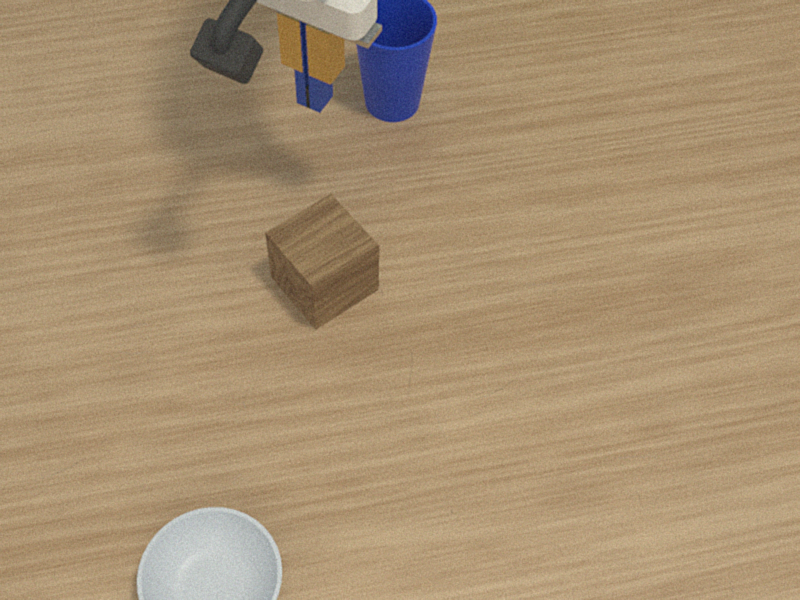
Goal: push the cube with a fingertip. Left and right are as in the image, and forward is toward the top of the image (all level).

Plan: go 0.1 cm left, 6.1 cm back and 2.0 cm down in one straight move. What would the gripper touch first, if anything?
Nothing
